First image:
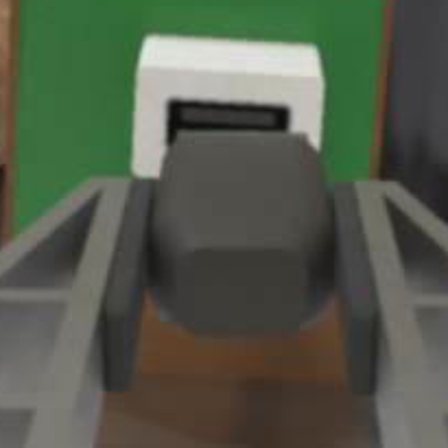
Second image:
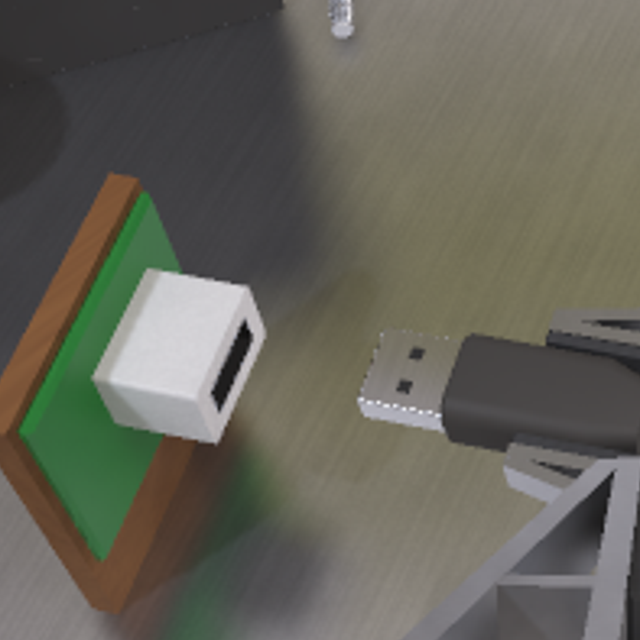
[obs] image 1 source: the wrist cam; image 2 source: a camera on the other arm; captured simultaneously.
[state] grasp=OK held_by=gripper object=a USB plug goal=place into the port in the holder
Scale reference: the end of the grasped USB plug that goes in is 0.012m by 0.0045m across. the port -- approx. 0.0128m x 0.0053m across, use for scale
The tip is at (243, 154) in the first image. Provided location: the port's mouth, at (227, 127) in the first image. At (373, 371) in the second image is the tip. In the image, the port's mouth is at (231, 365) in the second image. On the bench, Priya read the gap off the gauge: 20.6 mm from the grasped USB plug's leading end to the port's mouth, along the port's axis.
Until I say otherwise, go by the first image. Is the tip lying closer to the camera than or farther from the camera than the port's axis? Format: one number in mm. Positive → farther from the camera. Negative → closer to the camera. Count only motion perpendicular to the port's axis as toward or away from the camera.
-3
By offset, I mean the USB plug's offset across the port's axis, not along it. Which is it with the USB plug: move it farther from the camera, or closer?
Move it farther from the camera, 3 mm.
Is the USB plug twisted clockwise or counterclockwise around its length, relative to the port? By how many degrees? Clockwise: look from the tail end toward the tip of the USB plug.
2.8° counterclockwise
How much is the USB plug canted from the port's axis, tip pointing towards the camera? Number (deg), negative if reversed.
-1.3
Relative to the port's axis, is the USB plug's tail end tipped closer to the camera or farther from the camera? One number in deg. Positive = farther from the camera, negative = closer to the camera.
-1.3
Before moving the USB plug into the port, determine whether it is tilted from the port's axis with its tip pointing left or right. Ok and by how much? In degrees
0.3° right
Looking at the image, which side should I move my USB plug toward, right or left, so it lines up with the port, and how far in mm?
Left, 2 mm
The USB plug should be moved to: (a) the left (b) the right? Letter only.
a
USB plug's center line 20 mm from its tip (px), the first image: (242, 218)
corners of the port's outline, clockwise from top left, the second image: (244, 317), (252, 339), (219, 413), (210, 392)
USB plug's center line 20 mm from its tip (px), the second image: (515, 397)
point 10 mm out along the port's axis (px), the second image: (300, 378)
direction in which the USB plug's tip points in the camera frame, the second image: [-0.97, -0.18, 0.15]
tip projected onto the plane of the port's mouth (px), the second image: (230, 343)
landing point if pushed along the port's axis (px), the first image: (242, 97)
